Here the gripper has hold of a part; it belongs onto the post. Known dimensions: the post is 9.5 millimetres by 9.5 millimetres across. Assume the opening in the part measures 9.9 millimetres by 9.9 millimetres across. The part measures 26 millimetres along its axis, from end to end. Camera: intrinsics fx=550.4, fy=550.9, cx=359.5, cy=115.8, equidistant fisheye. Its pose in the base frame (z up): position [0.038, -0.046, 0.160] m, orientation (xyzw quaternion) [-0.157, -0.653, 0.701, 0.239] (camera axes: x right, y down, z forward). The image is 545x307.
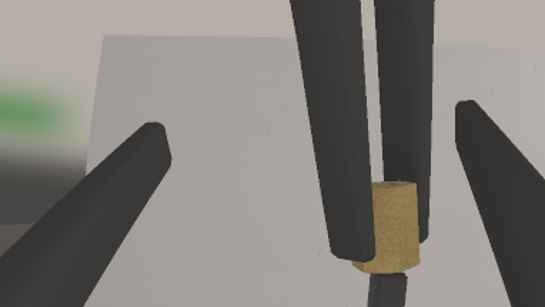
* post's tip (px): [389, 270]
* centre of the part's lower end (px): [385, 265]
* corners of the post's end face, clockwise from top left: [373, 268], [395, 268], [405, 273], [382, 272]
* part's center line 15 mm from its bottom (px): [383, 218]
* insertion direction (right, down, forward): [-0.09, 0.99, -0.10]
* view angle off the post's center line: 80°
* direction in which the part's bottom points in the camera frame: [0.06, 1.00, -0.01]
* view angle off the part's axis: 75°
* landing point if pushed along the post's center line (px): [385, 272]
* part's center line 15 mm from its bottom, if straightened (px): [390, 218]
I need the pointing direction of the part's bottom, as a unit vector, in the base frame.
[-0.17, 0.01, -0.99]
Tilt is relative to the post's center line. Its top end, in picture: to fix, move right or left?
right
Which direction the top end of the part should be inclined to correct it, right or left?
It should be inclined to the right.
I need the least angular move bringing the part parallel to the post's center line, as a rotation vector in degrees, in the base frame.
[-1, -10, 0]
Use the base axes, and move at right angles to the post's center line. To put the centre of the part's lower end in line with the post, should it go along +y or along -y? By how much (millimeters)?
2 mm -y
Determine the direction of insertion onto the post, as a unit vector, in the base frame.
[0.00, 0.00, -1.00]
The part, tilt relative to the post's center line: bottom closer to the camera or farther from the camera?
farther
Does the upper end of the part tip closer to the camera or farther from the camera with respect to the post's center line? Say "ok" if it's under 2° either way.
closer
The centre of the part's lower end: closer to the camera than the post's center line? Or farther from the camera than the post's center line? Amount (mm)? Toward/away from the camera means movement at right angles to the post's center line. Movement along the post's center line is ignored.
Unclear from this view: probably between 13 mm closer and 2 mm closer. A closer look or another angle would help.
